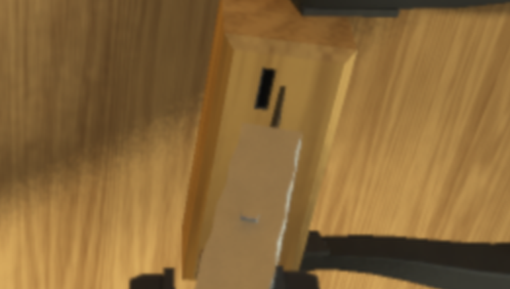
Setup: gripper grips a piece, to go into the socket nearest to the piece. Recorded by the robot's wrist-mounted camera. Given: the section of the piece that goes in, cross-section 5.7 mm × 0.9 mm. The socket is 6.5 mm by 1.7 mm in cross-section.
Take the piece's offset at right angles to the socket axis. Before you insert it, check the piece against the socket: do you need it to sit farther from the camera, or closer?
Farther
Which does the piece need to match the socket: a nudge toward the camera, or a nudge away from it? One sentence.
It needs a nudge away from the camera.
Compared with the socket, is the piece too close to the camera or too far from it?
Too close
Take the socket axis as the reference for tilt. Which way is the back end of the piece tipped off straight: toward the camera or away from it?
The back end is tipped toward the camera.
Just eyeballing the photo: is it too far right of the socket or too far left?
It's too far right.
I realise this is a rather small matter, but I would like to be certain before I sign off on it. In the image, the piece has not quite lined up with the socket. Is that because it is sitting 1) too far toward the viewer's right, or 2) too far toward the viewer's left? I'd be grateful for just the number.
1
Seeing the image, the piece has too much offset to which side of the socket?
The right
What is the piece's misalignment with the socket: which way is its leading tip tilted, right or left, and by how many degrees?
Right, 10 degrees
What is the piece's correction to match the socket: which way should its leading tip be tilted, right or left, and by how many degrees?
Left, 10 degrees
